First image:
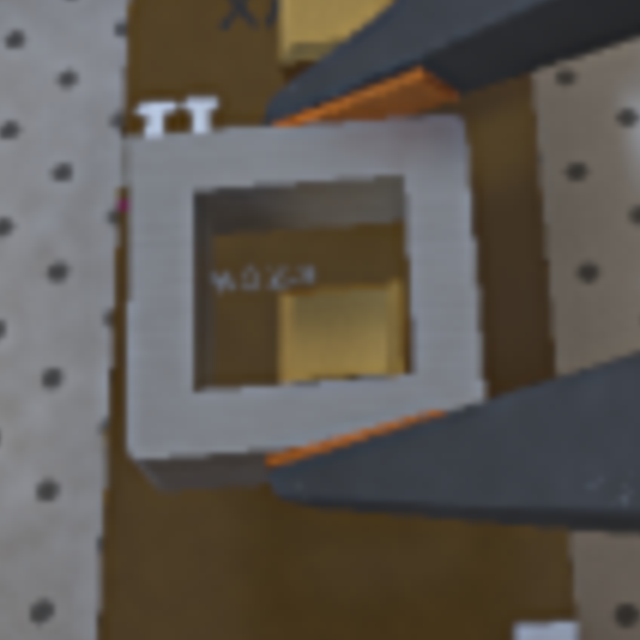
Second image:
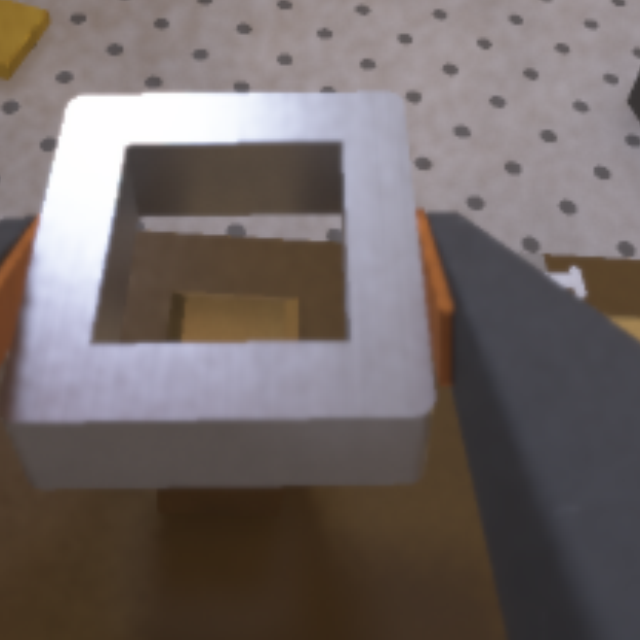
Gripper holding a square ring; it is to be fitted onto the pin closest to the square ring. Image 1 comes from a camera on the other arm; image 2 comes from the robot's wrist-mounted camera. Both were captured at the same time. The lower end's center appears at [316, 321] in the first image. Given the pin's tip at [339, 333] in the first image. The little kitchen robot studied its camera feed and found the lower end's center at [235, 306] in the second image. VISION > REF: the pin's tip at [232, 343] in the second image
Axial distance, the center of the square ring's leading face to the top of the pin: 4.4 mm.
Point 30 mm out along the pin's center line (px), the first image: [306, 225]
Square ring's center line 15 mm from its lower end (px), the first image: [302, 281]
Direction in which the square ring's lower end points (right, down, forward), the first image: [0.01, 0.41, 0.91]
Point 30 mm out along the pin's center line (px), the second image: [248, 190]
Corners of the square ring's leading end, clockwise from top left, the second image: [87, 170], [397, 165], [428, 485], [22, 490]
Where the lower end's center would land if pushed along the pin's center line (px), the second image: [233, 326]
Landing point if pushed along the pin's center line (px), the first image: [321, 336]

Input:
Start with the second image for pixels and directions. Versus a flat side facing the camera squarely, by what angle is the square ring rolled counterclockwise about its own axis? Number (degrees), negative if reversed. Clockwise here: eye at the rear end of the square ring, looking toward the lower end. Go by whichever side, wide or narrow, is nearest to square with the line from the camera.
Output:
-8

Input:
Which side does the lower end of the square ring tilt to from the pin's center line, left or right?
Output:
Right

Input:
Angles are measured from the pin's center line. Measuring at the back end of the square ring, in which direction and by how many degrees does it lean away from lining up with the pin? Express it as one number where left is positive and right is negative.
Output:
+7°

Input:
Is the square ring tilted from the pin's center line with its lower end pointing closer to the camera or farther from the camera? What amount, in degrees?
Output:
Farther, 1°

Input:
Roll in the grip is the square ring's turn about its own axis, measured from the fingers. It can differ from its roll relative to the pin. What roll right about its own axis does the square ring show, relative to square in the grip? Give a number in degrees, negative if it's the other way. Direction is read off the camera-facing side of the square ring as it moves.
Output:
0

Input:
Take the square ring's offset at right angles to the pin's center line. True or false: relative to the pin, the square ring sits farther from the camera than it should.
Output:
True

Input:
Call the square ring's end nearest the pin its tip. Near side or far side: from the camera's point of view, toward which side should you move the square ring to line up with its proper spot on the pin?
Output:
Near side

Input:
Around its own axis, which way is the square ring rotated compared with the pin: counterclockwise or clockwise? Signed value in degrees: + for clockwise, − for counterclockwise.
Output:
0

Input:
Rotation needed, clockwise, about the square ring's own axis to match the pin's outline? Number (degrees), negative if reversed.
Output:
0
